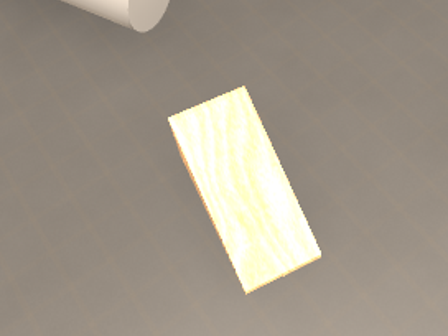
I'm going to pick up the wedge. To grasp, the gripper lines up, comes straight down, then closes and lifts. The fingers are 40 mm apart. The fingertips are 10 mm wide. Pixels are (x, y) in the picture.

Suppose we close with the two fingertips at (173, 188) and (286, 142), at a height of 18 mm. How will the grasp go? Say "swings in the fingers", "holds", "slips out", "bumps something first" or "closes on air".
holds
